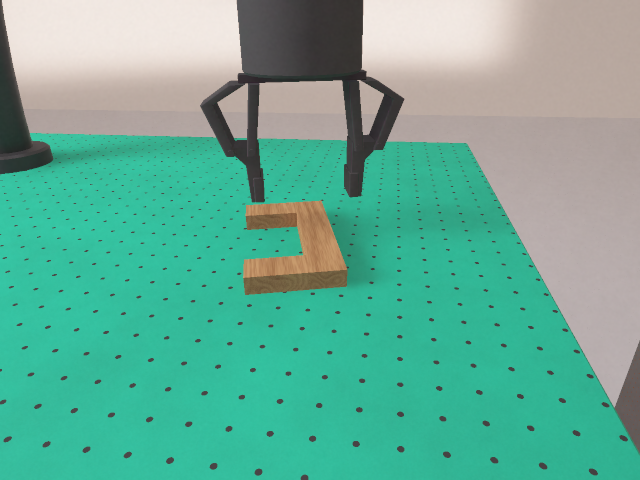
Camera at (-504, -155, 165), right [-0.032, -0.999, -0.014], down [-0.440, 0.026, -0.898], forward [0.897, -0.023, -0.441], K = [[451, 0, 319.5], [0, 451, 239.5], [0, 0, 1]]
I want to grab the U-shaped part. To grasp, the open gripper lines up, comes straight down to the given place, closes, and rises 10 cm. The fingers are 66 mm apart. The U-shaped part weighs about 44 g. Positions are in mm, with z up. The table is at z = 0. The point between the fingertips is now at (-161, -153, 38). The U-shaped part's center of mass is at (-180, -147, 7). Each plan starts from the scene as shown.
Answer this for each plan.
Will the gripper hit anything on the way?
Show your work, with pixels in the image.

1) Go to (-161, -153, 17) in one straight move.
Path of the gripper's tip: (305, 194) to (306, 217)
Height above the table: 38 mm to 17 mm
Nothing is in the way.
Answer: No.

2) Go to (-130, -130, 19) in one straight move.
Path of the gripper's tip: (305, 194) to (280, 202)
Height above the table: 38 mm to 19 mm
Nothing is in the way.
Answer: No.
